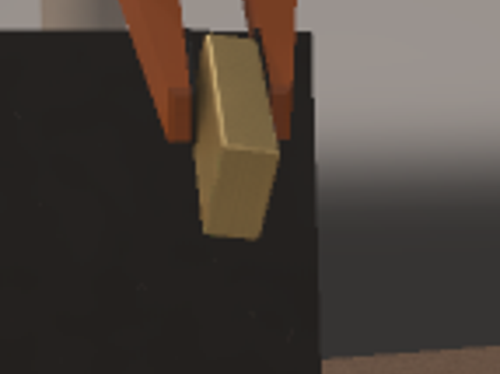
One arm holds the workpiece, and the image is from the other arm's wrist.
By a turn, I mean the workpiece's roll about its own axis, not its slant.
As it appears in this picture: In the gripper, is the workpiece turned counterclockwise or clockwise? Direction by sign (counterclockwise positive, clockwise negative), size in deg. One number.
-10
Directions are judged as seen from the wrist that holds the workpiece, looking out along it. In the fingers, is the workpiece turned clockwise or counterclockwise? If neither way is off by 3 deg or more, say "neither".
Counterclockwise
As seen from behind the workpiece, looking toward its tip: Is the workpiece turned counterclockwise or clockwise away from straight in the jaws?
Counterclockwise
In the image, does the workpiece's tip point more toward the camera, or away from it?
Toward
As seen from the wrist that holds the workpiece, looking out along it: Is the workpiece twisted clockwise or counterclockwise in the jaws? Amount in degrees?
Counterclockwise, 10 deg
